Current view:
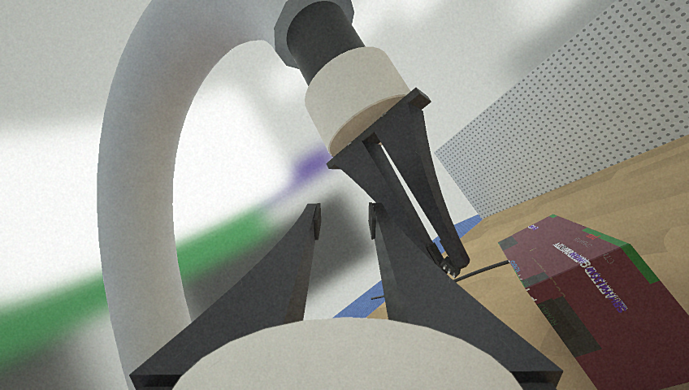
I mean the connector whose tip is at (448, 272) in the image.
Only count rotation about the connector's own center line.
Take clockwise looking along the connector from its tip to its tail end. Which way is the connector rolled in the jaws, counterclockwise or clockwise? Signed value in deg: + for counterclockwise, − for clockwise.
20
